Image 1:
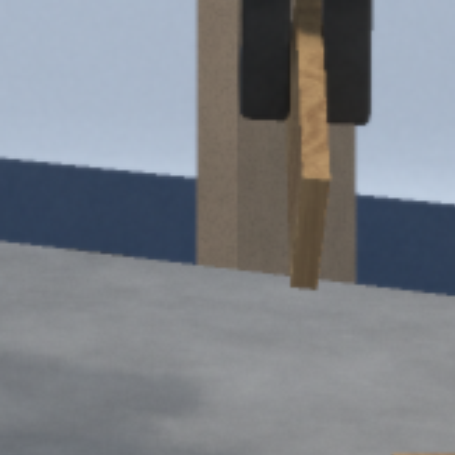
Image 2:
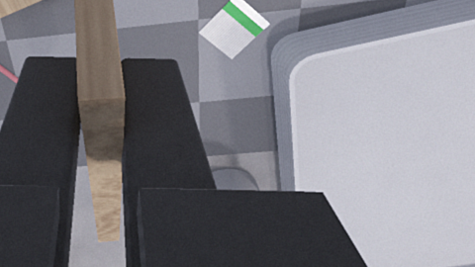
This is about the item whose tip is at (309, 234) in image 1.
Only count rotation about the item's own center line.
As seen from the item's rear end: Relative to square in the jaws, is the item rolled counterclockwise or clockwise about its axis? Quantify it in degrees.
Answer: counterclockwise, 5°
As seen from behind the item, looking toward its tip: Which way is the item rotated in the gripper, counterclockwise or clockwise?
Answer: counterclockwise
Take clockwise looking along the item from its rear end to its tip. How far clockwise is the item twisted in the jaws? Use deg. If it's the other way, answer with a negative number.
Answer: -5
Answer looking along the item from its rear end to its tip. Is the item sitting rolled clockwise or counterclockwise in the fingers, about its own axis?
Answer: counterclockwise
